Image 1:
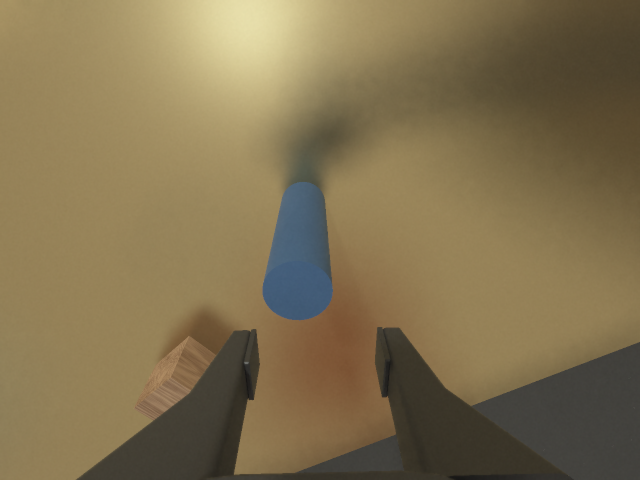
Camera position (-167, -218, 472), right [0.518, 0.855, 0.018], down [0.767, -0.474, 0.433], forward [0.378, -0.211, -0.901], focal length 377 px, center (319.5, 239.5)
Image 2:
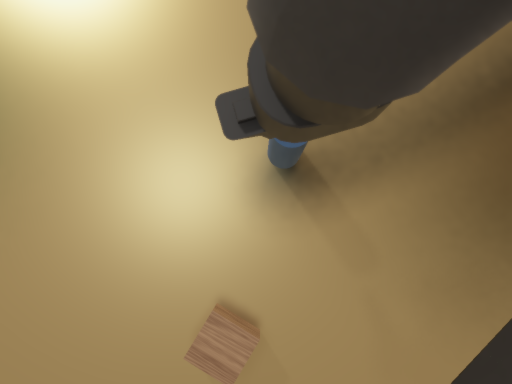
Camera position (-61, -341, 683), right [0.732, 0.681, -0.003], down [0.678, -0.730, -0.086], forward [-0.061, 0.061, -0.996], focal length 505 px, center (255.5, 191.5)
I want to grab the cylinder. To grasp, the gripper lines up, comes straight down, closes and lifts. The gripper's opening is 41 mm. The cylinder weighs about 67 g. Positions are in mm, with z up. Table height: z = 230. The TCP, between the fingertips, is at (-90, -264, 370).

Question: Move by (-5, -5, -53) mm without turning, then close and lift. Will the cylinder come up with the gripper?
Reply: Yes

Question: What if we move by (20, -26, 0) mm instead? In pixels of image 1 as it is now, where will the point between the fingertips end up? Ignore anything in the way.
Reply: (287, 407)

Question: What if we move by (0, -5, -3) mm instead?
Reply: (305, 344)

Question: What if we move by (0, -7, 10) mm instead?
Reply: (299, 374)

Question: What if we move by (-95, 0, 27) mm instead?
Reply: (55, 110)

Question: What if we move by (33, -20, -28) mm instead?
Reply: (317, 369)

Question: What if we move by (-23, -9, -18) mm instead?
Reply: (262, 281)

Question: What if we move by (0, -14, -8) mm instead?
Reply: (286, 346)

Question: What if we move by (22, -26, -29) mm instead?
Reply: (293, 358)
